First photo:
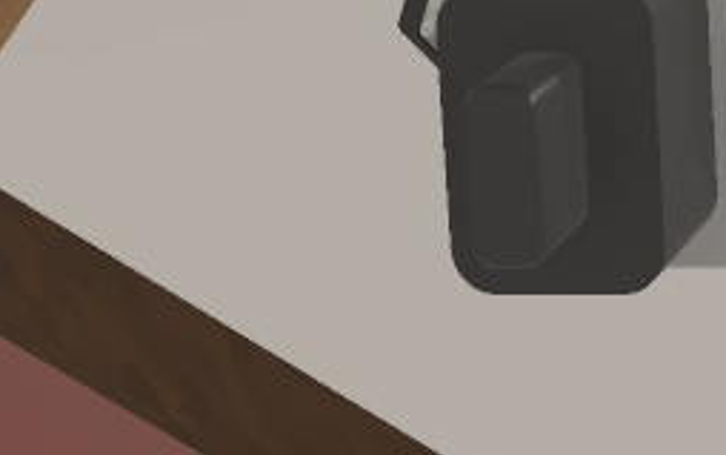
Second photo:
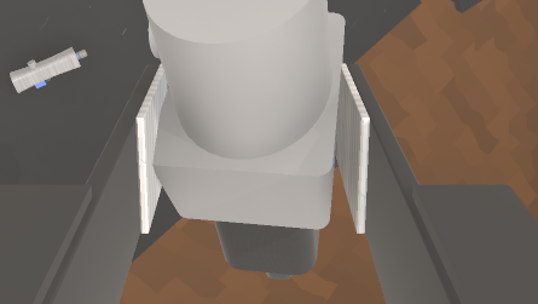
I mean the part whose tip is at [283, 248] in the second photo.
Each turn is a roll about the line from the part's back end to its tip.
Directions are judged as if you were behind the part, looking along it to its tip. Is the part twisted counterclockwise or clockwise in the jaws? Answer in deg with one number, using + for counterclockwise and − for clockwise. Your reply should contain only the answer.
-9

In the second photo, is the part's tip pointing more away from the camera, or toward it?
Away
